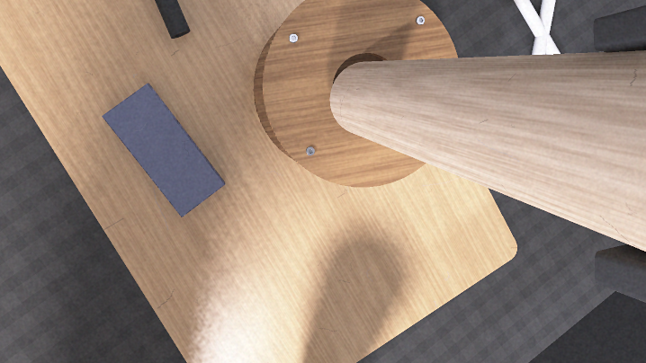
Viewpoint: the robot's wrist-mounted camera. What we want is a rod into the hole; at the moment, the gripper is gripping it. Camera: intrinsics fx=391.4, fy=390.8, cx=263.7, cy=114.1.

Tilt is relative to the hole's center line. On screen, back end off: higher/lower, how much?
Lower, 5°
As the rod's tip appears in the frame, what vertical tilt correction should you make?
Tip tilted down
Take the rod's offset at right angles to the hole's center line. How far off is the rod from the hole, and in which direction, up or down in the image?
4.2 mm down
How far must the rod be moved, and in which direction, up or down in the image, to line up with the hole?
4.2 mm up
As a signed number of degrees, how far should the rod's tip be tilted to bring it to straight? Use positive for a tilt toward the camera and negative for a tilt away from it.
-3°
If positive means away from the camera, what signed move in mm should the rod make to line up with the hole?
+5.9 mm
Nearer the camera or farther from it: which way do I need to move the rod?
Farther from it.
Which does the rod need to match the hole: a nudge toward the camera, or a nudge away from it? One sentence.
It needs a nudge away from the camera.
